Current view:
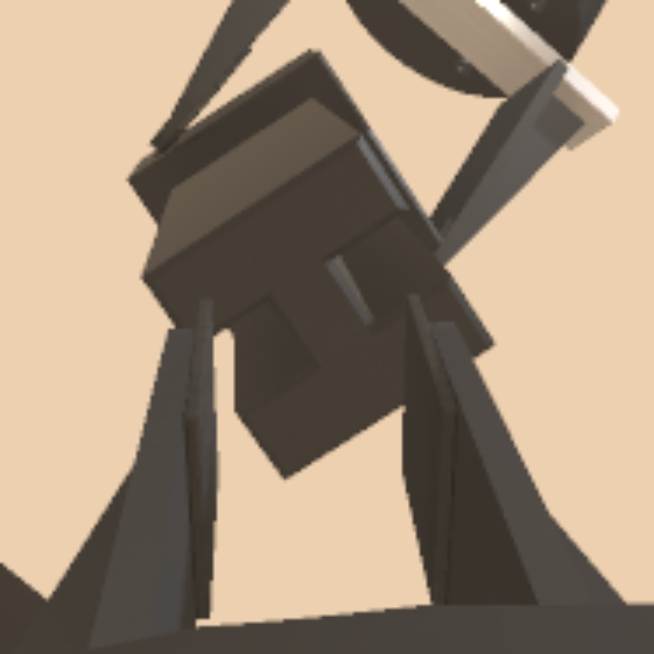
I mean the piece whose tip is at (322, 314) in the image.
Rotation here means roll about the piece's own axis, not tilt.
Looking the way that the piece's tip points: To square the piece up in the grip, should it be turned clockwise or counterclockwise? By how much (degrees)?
16.5 degrees clockwise

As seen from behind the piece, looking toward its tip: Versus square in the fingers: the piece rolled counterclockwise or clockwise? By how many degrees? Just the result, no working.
16.5 degrees counterclockwise

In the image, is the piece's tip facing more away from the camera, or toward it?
toward

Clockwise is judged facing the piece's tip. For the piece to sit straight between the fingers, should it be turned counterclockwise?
yes

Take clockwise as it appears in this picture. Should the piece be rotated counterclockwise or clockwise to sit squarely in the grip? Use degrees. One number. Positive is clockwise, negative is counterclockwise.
-16.5
